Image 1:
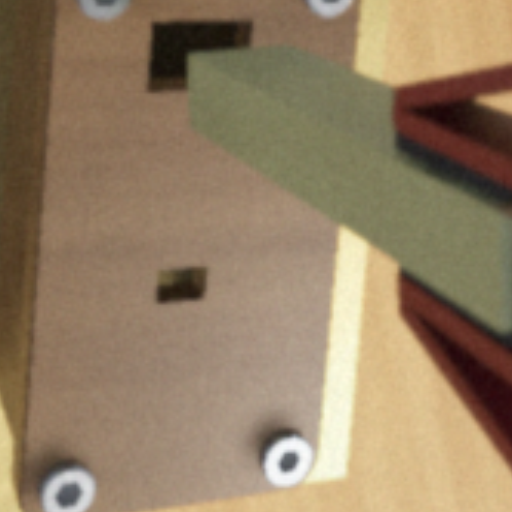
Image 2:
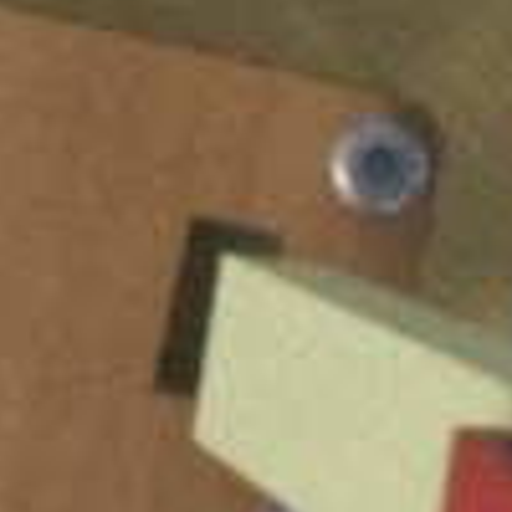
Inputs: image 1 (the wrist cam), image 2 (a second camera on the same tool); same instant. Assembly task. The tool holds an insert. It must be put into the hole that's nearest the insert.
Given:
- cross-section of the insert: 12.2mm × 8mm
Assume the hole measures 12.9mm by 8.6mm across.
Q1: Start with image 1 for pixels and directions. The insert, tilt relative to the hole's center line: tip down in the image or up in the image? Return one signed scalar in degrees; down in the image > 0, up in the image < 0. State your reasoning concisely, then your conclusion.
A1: Tip at [238, 84]
50 mm back along its center line: [471, 203]
If it were straight, that would be at [463, 285]
The difference has a component of 77.6 px up in the image
At about 12.32 px/mm, that's 77.6 / 12.32 = 6.3 mm
Its back end leans asin(6.3 / 50) = 7° that way, so its tip points down in the image
Final answer: +7
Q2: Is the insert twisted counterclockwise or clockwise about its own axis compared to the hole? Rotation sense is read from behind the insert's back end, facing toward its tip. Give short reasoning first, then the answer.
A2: Across its tip, its midline runs from [237, 52] to [239, 115]
Matched to the hole, that would run from [239, 52] to [237, 115]
So it's rolled about 4° counterclockwise
Final answer: counterclockwise
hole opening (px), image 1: [200, 55]
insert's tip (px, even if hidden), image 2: [261, 350]
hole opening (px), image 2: [227, 314]
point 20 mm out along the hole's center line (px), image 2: [296, 362]
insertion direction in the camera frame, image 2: [-0.26, 0.04, 0.97]
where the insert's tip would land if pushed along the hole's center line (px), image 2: [225, 324]
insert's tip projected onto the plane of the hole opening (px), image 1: [206, 55]
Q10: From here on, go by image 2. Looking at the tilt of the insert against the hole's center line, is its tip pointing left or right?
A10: left
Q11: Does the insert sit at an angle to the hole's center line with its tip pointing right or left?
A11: left
